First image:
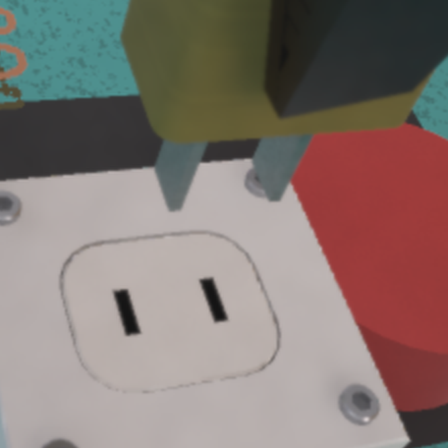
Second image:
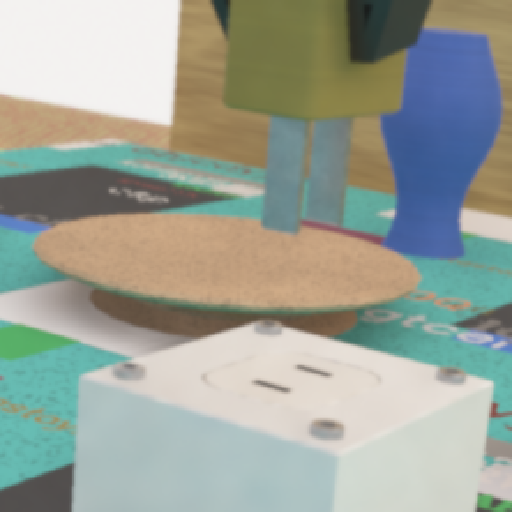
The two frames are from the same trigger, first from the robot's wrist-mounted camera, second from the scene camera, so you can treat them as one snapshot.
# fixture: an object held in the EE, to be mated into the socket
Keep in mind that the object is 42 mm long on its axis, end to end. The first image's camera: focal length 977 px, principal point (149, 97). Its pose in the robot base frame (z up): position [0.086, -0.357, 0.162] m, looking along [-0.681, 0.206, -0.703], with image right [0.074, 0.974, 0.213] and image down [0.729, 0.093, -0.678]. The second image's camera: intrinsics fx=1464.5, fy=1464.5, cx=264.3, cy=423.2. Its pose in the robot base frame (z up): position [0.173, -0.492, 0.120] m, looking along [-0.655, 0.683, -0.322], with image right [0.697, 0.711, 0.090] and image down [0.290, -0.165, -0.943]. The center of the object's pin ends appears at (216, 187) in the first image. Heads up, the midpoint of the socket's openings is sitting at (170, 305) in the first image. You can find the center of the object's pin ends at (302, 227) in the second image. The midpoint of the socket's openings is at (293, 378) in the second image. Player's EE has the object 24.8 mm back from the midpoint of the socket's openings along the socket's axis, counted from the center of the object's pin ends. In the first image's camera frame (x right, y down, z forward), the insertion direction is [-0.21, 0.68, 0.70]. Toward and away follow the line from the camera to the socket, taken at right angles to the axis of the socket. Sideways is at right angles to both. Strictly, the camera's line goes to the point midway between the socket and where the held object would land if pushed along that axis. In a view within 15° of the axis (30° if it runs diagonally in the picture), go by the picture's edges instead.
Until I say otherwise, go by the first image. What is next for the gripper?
Move the object 0.6 mm to the right and 0.9 mm nearer to the camera. Then push it straight in.
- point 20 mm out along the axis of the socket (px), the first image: (208, 218)
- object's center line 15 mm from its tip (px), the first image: (252, 101)
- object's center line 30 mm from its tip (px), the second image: (321, 32)
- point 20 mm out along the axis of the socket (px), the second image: (305, 258)
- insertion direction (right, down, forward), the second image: [-0.09, 0.94, 0.32]
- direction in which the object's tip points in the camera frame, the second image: [-0.09, 0.94, 0.32]
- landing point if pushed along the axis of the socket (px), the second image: (287, 376)
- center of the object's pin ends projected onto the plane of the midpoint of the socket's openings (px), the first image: (168, 298)
